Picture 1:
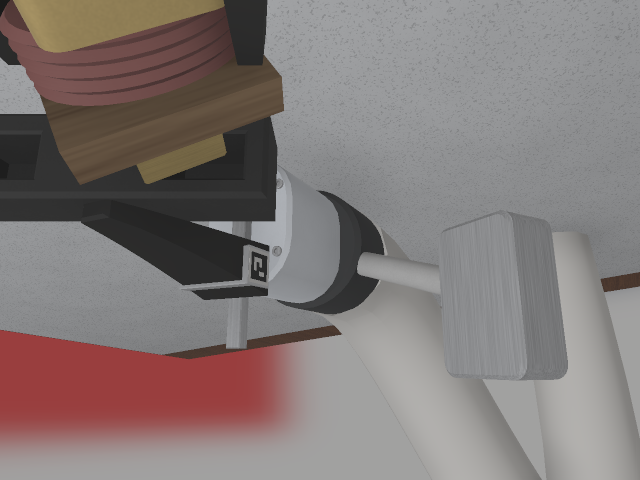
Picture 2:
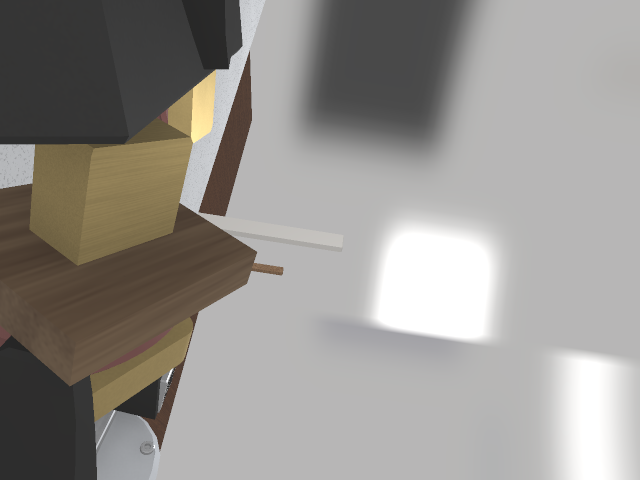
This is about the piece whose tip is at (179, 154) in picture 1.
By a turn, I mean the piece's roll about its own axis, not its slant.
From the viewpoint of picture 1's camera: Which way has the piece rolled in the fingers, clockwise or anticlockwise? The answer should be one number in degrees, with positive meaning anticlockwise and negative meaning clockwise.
29
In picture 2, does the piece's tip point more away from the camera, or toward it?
toward
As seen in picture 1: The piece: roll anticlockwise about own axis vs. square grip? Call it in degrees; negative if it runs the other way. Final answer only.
29
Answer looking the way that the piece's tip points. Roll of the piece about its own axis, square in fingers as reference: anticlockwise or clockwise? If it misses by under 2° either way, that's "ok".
anticlockwise
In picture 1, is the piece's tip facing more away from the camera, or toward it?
away
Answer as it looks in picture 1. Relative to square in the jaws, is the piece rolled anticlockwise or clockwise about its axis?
anticlockwise
